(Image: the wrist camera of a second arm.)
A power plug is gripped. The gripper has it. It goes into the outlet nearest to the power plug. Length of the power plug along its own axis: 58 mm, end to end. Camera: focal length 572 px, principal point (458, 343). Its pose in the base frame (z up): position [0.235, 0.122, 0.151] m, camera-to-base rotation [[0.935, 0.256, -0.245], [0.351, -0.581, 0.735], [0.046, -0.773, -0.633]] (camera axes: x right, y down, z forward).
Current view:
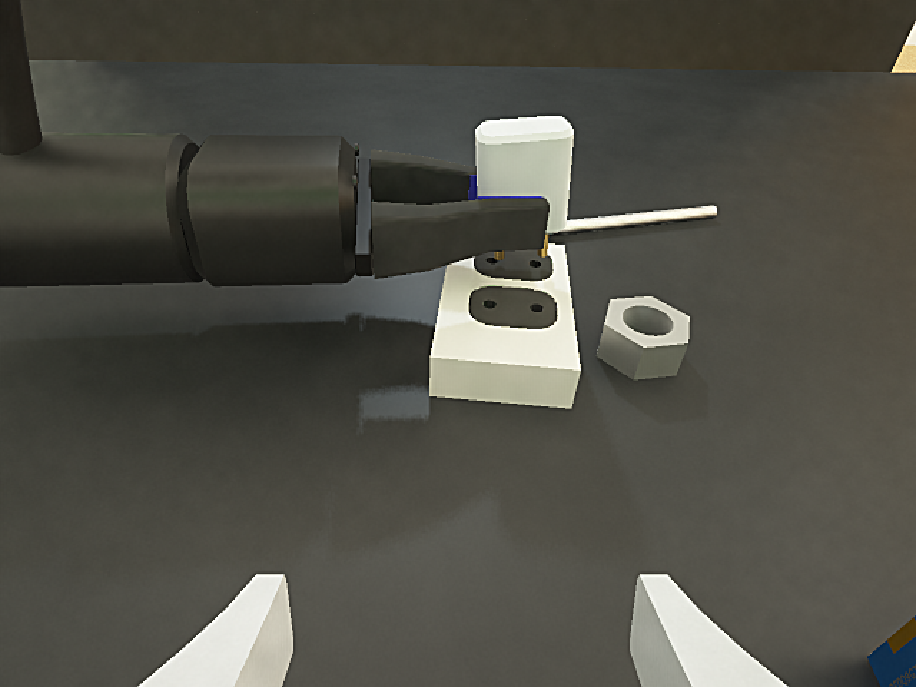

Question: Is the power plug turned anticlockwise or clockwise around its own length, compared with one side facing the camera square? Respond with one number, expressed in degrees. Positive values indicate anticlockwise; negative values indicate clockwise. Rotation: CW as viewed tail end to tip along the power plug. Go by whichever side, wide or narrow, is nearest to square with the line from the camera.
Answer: 9

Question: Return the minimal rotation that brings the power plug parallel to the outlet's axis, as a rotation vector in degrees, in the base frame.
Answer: [-5, 4, 0]

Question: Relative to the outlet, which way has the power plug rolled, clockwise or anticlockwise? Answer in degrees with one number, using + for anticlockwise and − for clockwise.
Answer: 8

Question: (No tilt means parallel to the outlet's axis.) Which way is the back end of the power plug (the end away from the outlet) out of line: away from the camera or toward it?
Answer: Toward it

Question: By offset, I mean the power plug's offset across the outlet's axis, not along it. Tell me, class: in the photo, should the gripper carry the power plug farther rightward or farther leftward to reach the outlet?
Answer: It should carry it farther leftward.

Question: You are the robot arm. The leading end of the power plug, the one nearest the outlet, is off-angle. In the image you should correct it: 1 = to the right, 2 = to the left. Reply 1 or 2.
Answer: 2

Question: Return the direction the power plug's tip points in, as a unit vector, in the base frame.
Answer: [0.07, 0.09, -0.99]
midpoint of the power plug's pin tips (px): (520, 256)
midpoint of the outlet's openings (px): (513, 262)
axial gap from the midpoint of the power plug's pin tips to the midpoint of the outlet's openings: 0.0039 m
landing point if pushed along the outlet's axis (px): (519, 264)
